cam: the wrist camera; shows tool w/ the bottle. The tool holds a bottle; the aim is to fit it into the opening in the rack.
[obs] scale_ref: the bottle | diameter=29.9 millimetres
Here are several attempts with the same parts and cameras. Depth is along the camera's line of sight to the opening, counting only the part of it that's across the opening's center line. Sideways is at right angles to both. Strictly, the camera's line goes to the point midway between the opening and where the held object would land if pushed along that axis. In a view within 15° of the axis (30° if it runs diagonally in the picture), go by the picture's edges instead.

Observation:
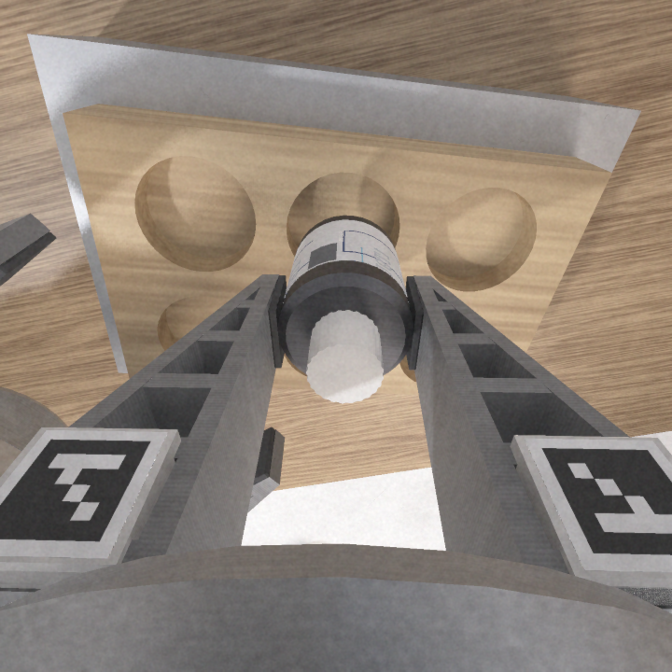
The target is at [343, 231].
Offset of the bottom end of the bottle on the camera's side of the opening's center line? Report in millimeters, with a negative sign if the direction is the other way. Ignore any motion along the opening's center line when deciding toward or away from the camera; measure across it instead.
-5.0
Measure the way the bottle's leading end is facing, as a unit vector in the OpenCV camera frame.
[0.03, -0.57, 0.82]

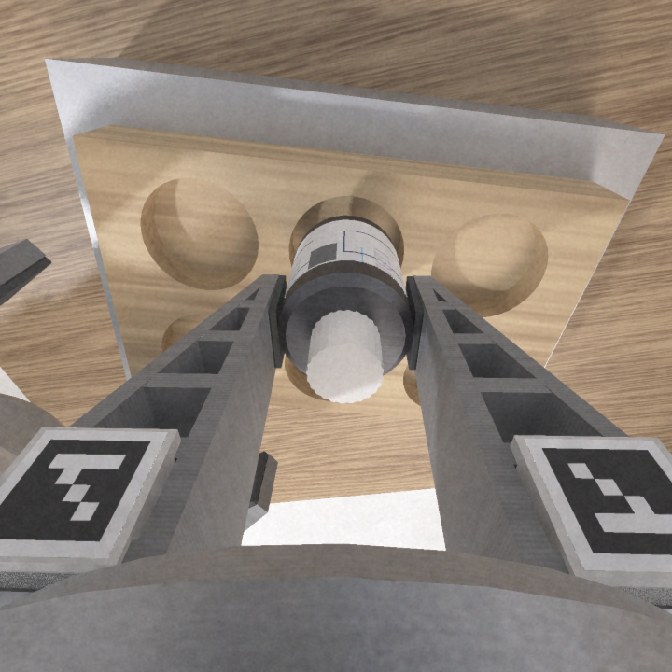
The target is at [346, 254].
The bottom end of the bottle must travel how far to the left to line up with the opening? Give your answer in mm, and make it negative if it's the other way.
0.0
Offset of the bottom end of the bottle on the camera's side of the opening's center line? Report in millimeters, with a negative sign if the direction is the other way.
0.0
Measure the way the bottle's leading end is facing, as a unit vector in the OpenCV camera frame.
[0.03, -0.57, 0.82]

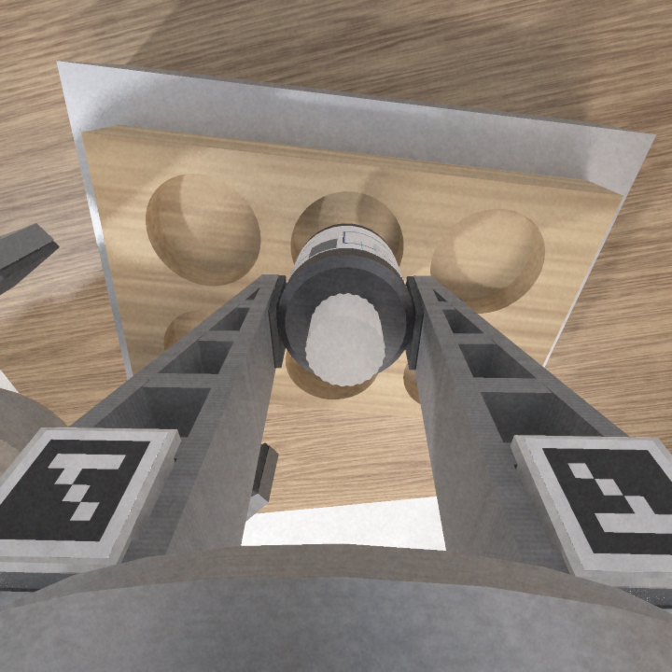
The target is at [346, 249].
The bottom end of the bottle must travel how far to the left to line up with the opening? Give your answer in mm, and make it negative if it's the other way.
-0.2
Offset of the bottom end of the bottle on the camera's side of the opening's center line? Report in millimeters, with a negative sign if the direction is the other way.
-3.8
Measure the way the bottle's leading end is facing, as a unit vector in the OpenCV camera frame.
[0.03, -0.43, 0.90]

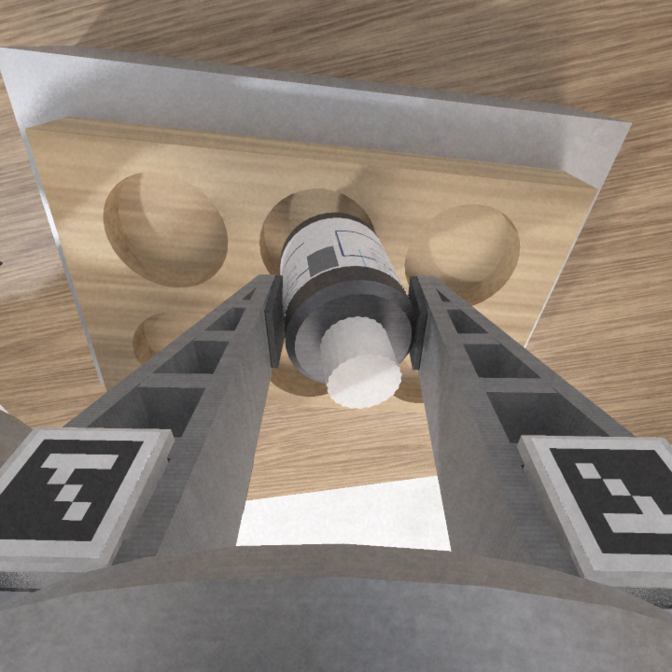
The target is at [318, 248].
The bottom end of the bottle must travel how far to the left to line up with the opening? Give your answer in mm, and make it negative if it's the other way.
3.8
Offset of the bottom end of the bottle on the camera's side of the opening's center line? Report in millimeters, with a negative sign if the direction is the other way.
-0.8
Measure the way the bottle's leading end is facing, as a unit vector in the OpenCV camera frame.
[-0.14, -0.62, 0.77]

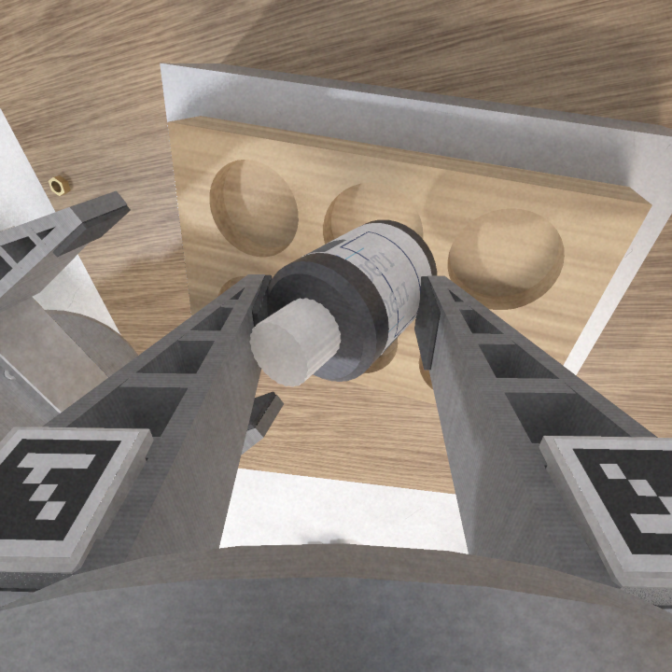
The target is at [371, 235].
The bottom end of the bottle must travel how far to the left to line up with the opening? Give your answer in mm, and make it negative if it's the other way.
10.3
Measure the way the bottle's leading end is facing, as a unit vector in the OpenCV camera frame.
[0.54, -0.45, 0.71]

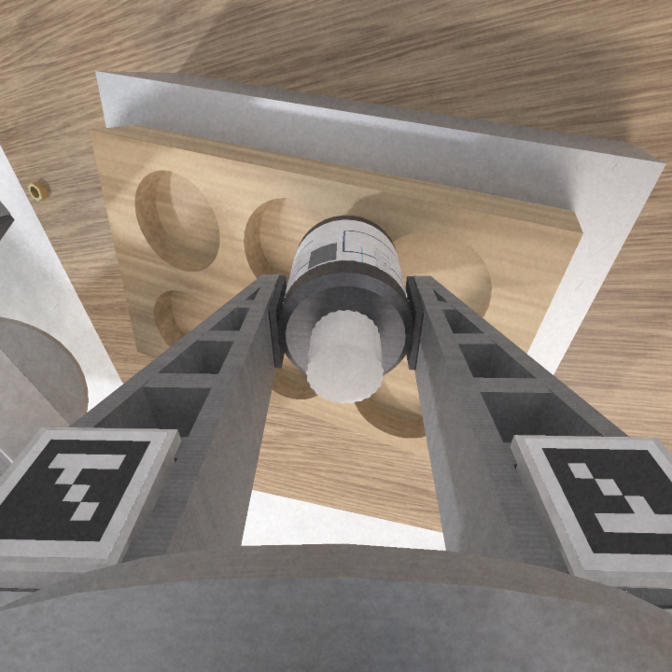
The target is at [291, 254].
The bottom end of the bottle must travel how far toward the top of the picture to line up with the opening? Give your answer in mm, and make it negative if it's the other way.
12.9
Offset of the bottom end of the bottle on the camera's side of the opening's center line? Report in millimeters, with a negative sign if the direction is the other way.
16.0
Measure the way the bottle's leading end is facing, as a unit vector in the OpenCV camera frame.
[0.03, -0.57, 0.82]

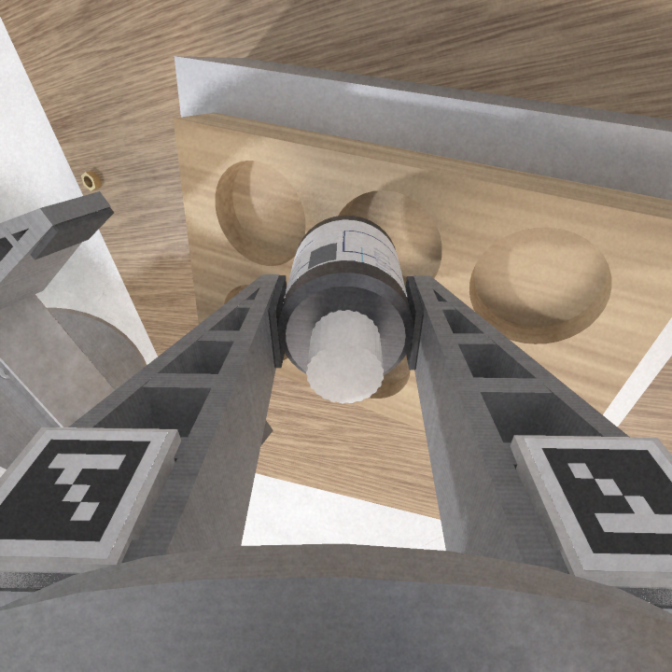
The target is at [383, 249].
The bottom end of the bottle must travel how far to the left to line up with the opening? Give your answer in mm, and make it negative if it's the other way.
-8.1
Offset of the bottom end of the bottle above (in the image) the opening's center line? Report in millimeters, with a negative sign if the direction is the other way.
-1.3
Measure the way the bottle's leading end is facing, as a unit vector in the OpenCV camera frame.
[0.03, -0.57, 0.82]

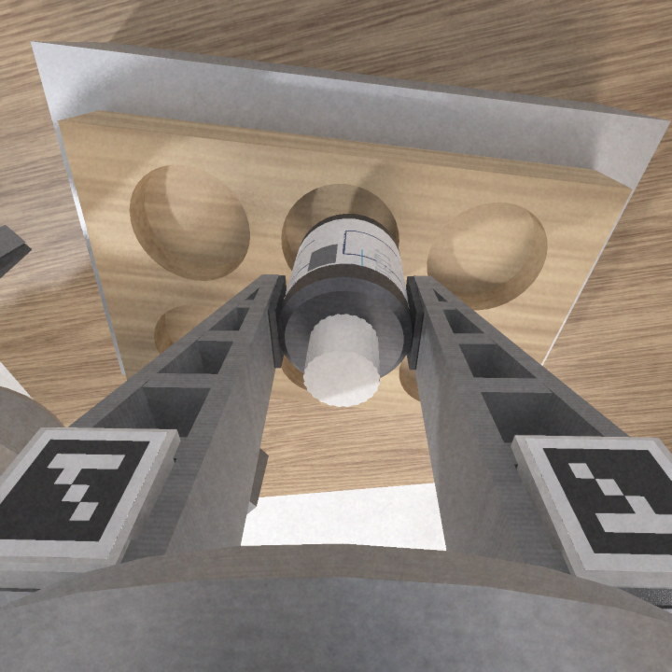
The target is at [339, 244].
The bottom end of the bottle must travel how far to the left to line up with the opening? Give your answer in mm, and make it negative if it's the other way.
2.9
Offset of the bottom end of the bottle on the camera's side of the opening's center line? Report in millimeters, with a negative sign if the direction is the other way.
-2.7
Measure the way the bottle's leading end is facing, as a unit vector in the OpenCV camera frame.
[0.05, -0.60, 0.80]
